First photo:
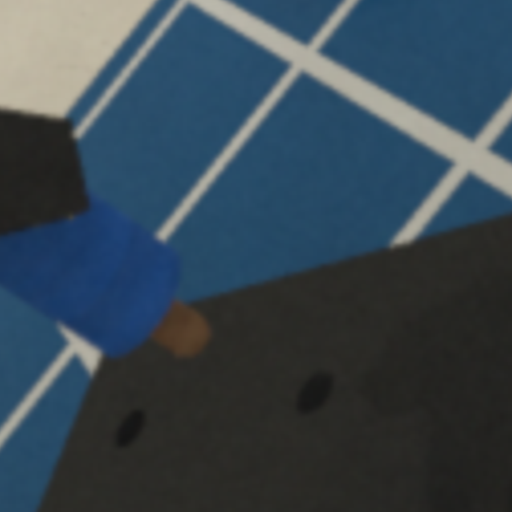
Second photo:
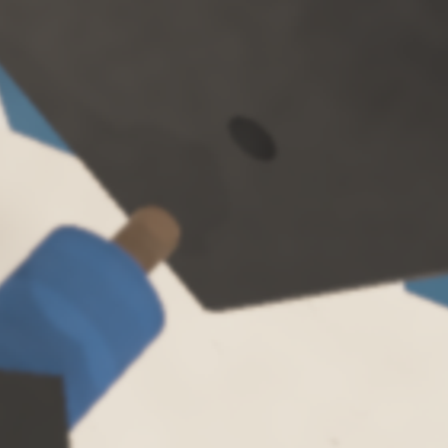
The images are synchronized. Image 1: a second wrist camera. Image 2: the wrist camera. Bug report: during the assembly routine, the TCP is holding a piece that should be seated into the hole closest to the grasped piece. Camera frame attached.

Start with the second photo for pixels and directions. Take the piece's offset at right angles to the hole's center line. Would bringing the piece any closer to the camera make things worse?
Yes
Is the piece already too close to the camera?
Yes
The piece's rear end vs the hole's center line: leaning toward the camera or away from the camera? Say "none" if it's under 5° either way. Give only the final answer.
none
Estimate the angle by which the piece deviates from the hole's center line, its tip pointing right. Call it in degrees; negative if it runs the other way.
+1.4
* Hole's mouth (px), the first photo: [314, 392]
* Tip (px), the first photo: [197, 340]
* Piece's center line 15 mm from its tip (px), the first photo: [50, 241]
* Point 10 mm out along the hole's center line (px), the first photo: [224, 325]
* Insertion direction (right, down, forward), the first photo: [0.76, 0.57, 0.32]
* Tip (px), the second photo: [162, 222]
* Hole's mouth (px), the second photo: [252, 138]
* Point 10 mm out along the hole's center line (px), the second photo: [165, 236]
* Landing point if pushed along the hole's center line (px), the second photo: [255, 118]
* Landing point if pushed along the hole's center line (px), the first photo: [293, 411]
